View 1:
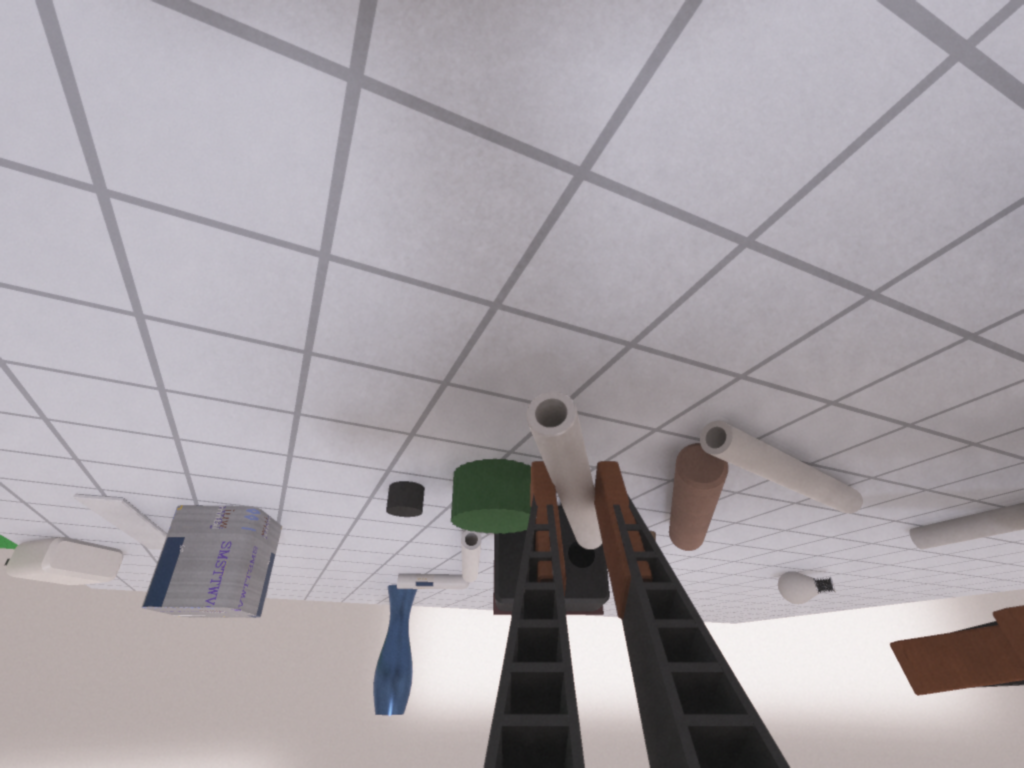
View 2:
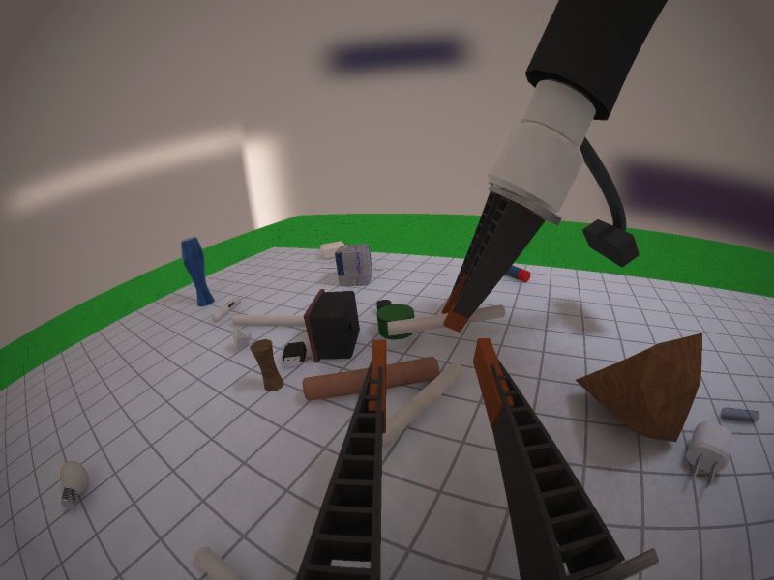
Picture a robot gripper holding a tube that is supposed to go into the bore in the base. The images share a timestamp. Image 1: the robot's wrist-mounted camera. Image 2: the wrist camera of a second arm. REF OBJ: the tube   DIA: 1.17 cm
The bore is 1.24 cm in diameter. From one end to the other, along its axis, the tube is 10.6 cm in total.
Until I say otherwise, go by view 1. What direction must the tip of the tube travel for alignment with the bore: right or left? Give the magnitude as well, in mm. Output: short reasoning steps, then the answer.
Tip at (590, 534), bore at (581, 554)
Gap along the axis ≈ 32.4 mm
Pushed straight in, it lands at (580, 552)
Its miss has a component of 1.2 px left
Scale that way ≈ 2.16 px/mm
Offset = 1.2 / 2.16 = 0.6 mm
Answer: right, 0.6 mm

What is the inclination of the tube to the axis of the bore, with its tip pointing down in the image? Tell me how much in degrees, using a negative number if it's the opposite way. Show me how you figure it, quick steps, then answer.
Tip at (590, 534)
50 mm back along its center line: (577, 493)
If it were straight, that would be at (611, 494)
The difference has a component of 1.6 px up in the image
At about 3.03 px/mm, that's 1.6 / 3.03 = 0.5 mm
Its rear end leans asin(0.5 / 50) = 1° that way, so its tip points down in the image
Answer: 1

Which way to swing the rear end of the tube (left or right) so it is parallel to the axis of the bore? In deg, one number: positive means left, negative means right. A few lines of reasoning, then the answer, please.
Tip at (590, 534)
50 mm back along its center line: (577, 493)
If it were straight, that would be at (611, 494)
The difference has a component of 34.2 px left
At about 3.11 px/mm, that's 34.2 / 3.11 = 11.0 mm
Its rear end leans asin(11.0 / 50) = 13° that way, so its tip points right
Answer: -13
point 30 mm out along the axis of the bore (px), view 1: (590, 537)
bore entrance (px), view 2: (350, 330)
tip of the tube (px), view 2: (388, 329)
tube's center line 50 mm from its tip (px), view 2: (445, 320)
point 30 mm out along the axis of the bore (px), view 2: (385, 328)
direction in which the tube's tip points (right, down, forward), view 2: [-0.98, 0.13, -0.12]
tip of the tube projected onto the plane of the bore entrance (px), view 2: (350, 330)

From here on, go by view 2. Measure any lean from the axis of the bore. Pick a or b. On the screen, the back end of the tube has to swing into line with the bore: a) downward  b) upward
a

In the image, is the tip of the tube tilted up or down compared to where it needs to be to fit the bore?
down
